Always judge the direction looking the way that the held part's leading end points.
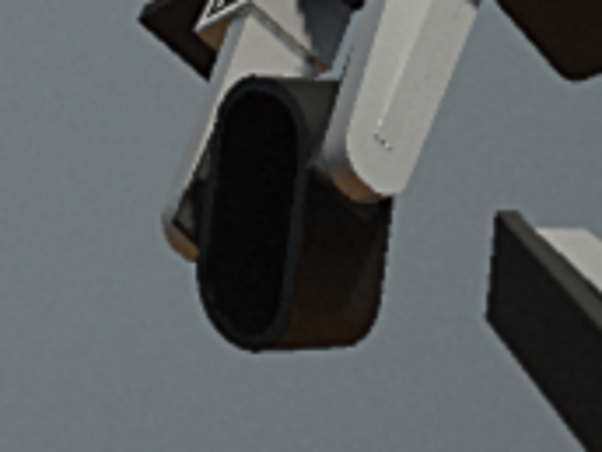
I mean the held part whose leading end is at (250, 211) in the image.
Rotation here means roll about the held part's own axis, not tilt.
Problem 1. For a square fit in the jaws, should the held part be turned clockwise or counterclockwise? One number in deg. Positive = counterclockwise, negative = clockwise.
-30
